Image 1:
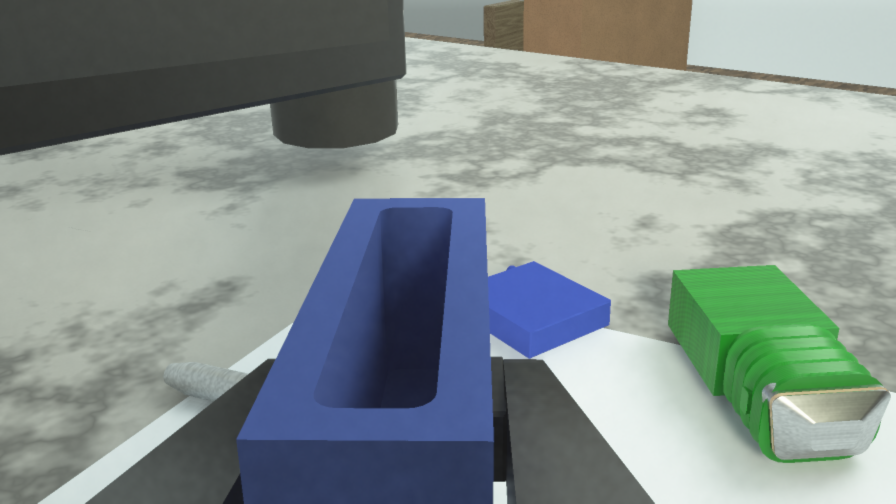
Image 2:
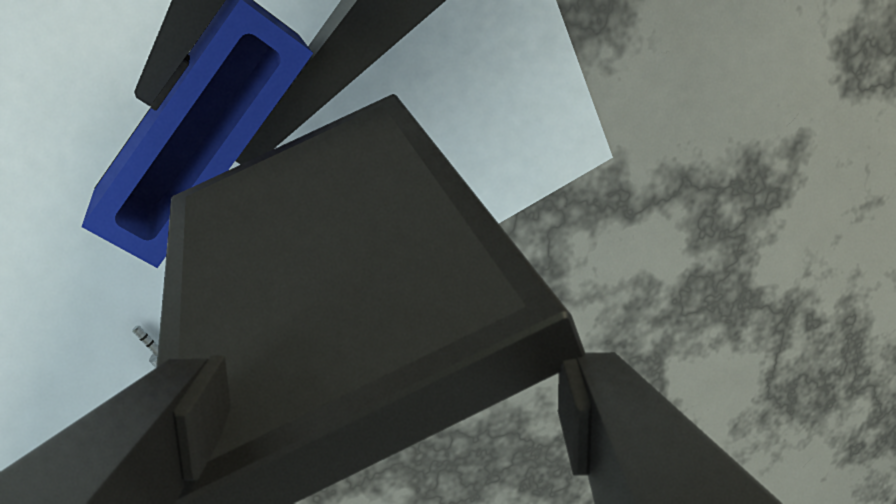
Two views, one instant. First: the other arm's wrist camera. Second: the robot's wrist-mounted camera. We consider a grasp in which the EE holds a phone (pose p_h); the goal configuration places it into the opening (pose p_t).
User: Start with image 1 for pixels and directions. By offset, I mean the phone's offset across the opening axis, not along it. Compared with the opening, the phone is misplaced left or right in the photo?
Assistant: Left
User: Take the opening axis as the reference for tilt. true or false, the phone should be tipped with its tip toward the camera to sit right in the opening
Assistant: false
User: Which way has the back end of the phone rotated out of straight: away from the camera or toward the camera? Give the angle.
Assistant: Away from the camera, 3°
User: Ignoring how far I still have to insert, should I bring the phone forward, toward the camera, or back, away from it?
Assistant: I should bring it back.
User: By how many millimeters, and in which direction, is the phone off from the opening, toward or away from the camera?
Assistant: 10.5 mm toward the camera
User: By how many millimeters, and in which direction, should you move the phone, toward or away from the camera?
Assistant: 10.5 mm away from the camera
